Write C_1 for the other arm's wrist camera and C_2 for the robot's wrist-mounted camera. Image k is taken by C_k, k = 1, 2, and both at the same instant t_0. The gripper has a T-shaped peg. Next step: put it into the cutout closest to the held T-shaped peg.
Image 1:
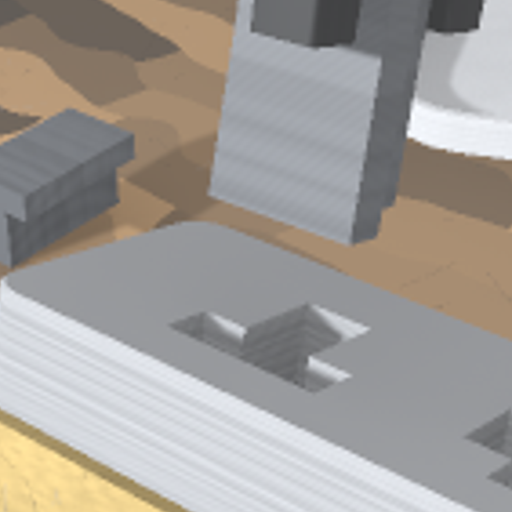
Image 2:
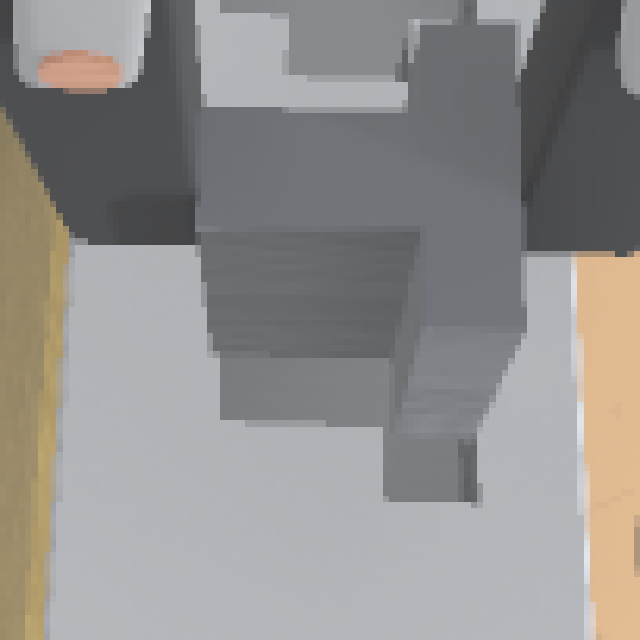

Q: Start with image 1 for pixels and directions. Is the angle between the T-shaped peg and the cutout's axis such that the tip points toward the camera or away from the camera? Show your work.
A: If it were straight, the T-shaped peg would be seen about 72° from end-on
It's seen about 75° from end-on
Its tail end leans 75 - 72 = 3° away from the camera, so its tip points toward the camera
Answer: toward
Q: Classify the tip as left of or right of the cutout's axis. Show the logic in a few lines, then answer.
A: Tip at (323, 208), cutout at (290, 336)
Gap along the axis ≈ 18.2 mm
Pushed straight in, it lands at (302, 334)
Its miss has a component of 11.5 px right
Scale that way ≈ 7.43 px/mm
Offset = 11.5 / 7.43 = 1.5 mm
Answer: right
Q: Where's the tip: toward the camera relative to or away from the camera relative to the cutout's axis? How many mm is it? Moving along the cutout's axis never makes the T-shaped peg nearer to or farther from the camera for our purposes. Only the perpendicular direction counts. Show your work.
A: Image 1: tip at (323, 208), cutout at (290, 336)
Image 2: tip at (341, 308), cutout at (348, 370)
Let g be the gap along the axis, d the offset away from image 1's camera, and s the offset to the right in image 1
s ≈ 1.6 mm
In image 1 it looks 17.4 mm out along the axis: 0.92 g + 0.39 d = 17.4
In image 2 it looks 4.8 mm out along the axis: 0.26 g - 0.71 d + 0.65 s = 4.8
Solving: g = 18.3 mm, d = 1.4 mm
Answer: away, 1.4 mm
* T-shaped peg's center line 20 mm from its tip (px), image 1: (348, 62)
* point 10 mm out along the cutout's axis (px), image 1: (302, 267)
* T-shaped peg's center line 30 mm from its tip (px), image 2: (354, 199)
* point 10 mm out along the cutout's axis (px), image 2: (356, 342)
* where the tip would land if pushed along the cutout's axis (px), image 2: (326, 363)
